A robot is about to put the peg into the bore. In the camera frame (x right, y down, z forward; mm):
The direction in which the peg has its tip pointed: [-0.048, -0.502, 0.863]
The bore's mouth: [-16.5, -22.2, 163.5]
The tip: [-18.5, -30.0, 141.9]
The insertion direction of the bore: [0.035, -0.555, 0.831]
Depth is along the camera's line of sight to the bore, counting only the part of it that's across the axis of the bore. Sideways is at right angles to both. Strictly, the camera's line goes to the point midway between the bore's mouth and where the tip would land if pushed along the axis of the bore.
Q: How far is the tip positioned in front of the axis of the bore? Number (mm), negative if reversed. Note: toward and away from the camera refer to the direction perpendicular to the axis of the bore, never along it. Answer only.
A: +16.9
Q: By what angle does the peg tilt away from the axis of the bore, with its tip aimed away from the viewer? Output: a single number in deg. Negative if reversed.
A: +5
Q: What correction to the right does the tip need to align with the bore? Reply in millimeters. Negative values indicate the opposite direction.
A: +7.7
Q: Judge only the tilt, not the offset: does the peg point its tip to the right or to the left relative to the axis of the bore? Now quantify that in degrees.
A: left, 3°
